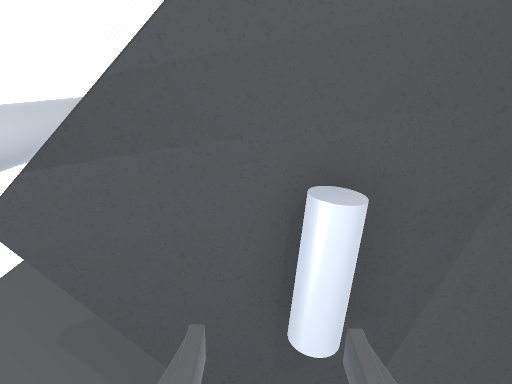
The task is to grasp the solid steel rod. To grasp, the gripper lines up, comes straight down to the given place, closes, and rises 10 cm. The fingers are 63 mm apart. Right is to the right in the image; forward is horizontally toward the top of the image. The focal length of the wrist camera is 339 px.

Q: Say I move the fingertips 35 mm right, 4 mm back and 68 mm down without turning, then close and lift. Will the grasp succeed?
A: No
